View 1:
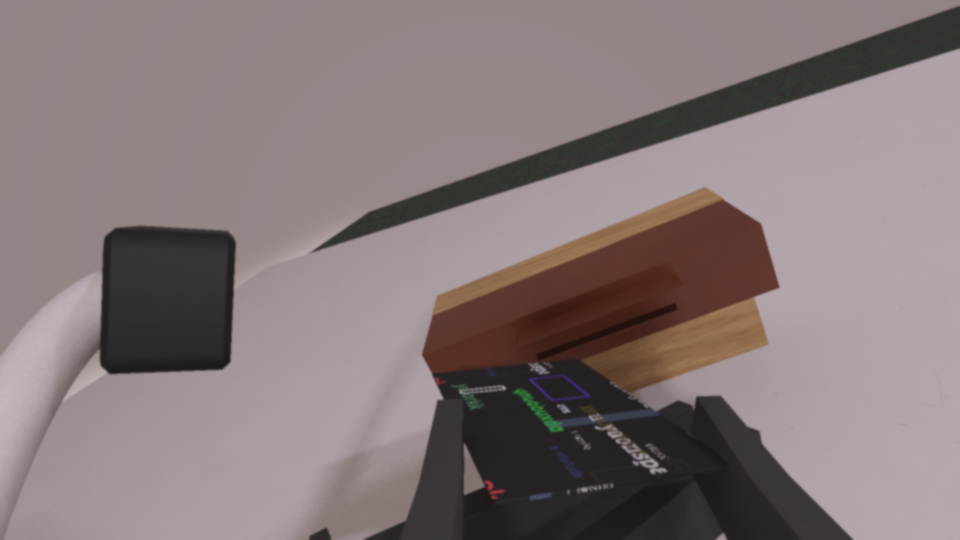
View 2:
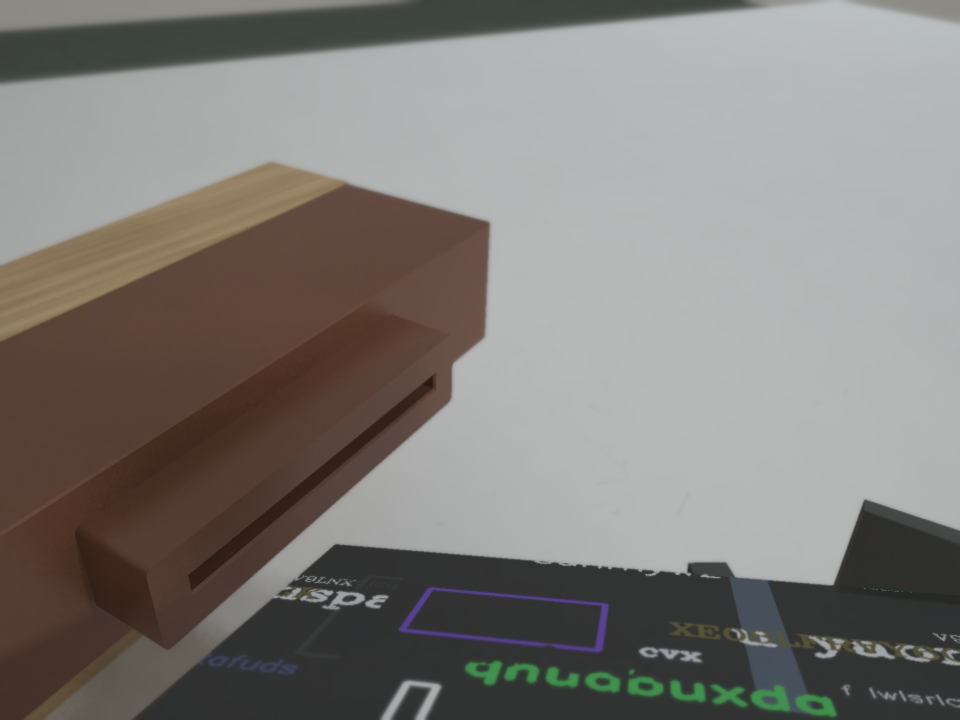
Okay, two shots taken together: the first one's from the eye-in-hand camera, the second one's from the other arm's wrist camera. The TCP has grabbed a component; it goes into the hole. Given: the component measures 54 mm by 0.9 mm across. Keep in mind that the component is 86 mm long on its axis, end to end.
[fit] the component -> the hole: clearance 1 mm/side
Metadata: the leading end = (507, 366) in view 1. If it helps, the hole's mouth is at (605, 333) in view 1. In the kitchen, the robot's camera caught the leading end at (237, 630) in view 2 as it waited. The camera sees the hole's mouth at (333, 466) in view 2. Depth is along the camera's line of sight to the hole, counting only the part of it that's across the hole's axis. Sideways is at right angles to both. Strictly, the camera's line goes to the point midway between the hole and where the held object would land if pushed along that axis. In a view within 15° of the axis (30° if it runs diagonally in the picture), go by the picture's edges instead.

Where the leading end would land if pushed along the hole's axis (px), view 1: (506, 342)
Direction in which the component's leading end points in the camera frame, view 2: [-0.98, -0.03, 0.20]
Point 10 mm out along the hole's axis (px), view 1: (609, 345)

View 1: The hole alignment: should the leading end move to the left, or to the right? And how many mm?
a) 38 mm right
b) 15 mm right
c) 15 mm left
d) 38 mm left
a

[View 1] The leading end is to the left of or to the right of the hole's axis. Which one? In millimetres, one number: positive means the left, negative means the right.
38
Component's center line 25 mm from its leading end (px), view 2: (469, 655)
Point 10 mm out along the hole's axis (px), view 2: (386, 490)
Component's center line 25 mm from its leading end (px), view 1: (528, 389)
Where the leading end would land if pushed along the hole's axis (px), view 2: (122, 562)
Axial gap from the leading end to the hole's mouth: 18 mm

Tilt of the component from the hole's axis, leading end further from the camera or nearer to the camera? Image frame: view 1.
Further
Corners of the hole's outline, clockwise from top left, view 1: (535, 355), (675, 303), (677, 310), (538, 361)

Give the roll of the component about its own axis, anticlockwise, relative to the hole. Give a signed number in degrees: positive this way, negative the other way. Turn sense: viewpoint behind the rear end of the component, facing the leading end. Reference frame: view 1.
-24

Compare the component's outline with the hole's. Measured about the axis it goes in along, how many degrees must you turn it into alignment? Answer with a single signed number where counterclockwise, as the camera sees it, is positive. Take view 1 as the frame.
+24 degrees
